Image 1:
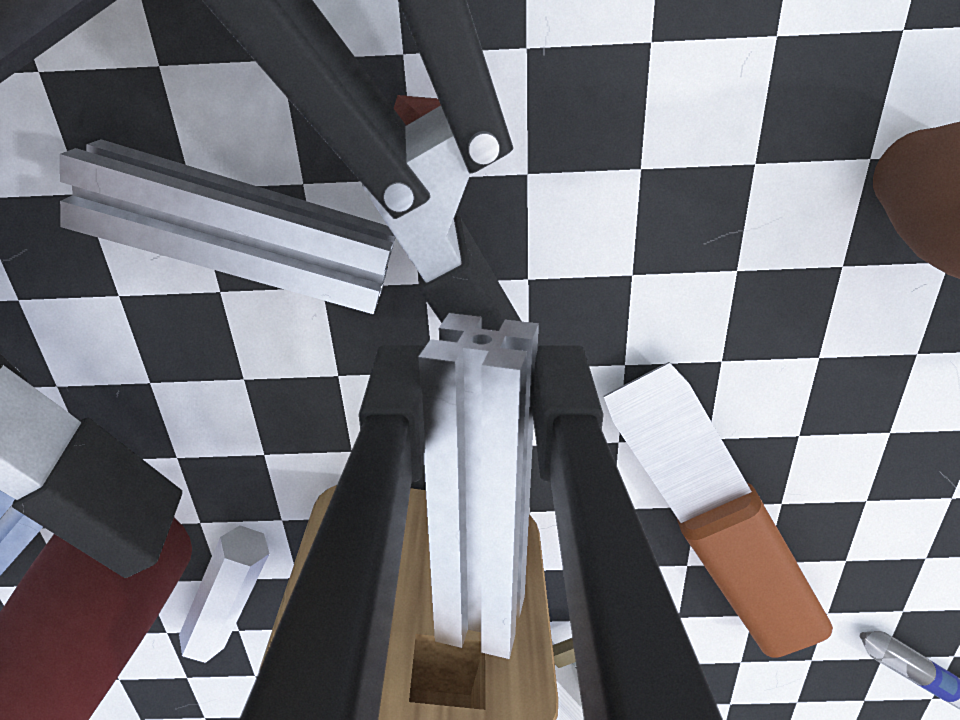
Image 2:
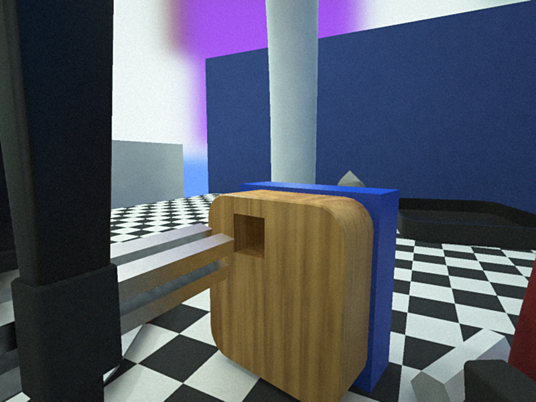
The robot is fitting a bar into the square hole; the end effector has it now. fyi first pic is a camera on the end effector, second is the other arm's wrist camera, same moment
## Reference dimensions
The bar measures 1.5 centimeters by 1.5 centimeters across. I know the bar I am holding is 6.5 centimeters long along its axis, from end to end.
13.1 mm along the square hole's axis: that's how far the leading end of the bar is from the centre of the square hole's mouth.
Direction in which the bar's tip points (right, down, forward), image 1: [0.00, 0.87, 0.50]

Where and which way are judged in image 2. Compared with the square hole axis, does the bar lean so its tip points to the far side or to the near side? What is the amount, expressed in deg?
Far side, 9.3 deg

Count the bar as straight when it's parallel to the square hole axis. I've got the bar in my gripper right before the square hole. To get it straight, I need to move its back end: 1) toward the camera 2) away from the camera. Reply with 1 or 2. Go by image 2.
2
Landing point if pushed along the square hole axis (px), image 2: (239,242)

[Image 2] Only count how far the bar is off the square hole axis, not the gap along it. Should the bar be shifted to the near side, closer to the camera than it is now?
Yes

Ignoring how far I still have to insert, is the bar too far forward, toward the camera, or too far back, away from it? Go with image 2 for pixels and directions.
It's too far back.
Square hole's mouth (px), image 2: (248,236)

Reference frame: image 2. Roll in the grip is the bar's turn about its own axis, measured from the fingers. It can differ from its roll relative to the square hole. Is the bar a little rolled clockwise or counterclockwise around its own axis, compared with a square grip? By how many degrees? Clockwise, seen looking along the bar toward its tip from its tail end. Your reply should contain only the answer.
Clockwise, 14.6 deg
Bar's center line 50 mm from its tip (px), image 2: (53,312)

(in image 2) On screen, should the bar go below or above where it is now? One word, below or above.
above

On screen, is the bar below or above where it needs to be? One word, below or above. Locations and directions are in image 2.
below
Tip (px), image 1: (481,618)
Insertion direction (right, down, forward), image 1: [-0.17, 0.86, 0.49]
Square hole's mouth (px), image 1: (449,670)

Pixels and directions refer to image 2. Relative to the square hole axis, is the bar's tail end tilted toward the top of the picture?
No
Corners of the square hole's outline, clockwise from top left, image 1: (415,633), (485,641), (485,709), (408,702)
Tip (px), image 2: (212,250)
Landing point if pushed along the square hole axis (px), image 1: (471,658)
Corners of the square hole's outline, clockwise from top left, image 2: (233,213), (264,218), (264,260), (233,252)

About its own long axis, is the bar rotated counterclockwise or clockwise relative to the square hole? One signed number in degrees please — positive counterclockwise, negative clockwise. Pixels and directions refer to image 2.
-14.6

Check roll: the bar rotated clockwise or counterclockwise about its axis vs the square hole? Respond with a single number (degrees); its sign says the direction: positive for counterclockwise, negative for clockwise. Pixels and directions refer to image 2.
-14.6
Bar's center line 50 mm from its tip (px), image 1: (481,417)

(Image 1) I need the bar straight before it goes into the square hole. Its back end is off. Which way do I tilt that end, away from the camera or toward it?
Away from the camera.

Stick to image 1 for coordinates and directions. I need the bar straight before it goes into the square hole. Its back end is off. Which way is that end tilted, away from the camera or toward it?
Toward the camera.

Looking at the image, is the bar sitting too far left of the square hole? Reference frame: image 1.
No

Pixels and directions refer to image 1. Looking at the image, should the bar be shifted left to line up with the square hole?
Yes
